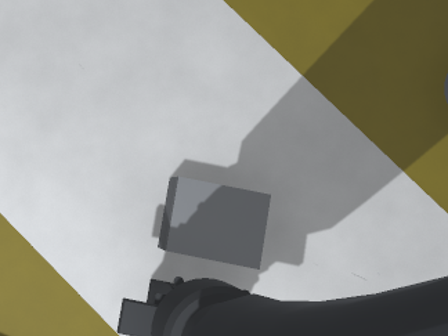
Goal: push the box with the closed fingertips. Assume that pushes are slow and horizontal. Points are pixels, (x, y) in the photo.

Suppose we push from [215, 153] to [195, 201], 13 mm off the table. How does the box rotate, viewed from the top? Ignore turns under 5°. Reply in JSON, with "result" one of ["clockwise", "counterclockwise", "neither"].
{"result": "counterclockwise"}
